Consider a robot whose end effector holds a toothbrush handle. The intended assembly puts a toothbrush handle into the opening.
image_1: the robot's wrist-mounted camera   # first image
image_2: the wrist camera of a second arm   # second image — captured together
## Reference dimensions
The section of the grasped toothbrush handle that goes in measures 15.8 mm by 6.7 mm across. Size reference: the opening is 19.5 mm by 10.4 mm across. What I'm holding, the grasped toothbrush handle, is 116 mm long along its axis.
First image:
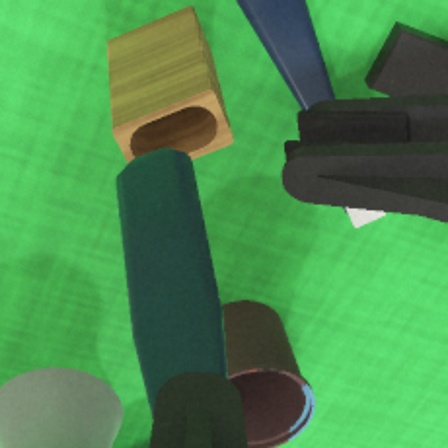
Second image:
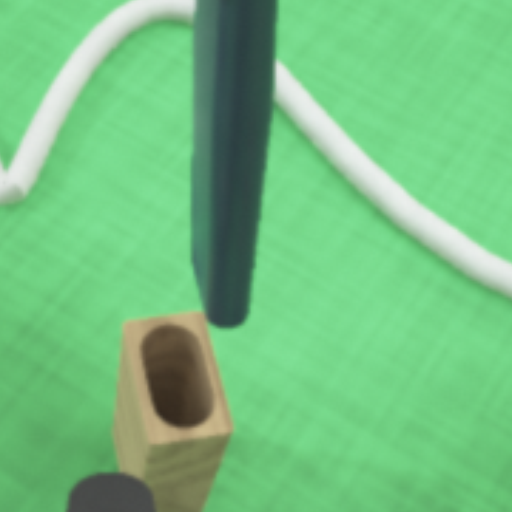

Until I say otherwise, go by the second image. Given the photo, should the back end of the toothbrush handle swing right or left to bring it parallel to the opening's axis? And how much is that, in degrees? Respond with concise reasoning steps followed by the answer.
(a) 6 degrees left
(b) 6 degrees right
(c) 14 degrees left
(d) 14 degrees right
Leading end at [218, 298]
50 mm back along its center line: [234, 31]
If it were straight, that would be at [289, 28]
The difference has a component of 52.8 px left
At about 9.9 px/mm, that's 52.8 / 9.9 = 5.3 mm
Its back end leans asin(5.3 / 50) = 6° that way, so its leading end points right
Answer: b
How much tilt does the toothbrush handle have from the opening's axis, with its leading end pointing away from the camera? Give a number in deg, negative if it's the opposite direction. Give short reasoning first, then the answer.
Leading end at [218, 298]
50 mm back along its center line: [234, 31]
If it were straight, that would be at [289, 28]
The difference has a component of 12.2 px toward the camera
At about 7.16 px/mm, that's 12.2 / 7.16 = 1.7 mm
Its back end leans asin(1.7 / 50) = 2° that way, so its leading end points away from the camera
Answer: 2
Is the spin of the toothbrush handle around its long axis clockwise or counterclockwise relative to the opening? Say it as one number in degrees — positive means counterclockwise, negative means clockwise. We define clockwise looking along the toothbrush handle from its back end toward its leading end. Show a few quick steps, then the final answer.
Across its leading end, its midline runs from [205, 301] to [232, 296]
Matched to the opening, that would run from [205, 301] to [232, 295]
So it's rolled about 1° clockwise
Answer: -1
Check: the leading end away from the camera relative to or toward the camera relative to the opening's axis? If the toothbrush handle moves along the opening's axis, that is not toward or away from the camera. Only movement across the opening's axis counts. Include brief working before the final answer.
The second image: leading end at [218, 298], opening at [177, 375]
The first image: leading end at [152, 160], opening at [173, 136]
Let g be the gap along the axis, d the offset away from the second image's camera, and s the offset to the right in the second image
s ≈ 3.5 mm
In the second image it looks 12.5 mm out along the axis: 0.48 g + 0.87 d - 0.02 s = 12.5
In the first image it looks 3.9 mm out along the axis: 0.5 g - 0.15 d - 0.85 s = 3.9
Solving: g = 15.5 mm, d = 5.9 mm
Answer: Away
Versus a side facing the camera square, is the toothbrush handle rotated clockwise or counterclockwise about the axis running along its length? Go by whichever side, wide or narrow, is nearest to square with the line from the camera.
Counterclockwise
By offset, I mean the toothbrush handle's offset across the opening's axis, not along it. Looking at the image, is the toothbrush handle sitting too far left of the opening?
No
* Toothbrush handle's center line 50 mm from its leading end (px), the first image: [181, 348]
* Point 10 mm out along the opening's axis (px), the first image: [177, 160]
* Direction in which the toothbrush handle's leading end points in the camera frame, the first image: [-0.13, -0.74, 0.66]
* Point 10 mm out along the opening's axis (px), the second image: [183, 344]
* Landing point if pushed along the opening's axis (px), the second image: [205, 350]
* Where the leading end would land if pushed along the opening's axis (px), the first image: [147, 121]
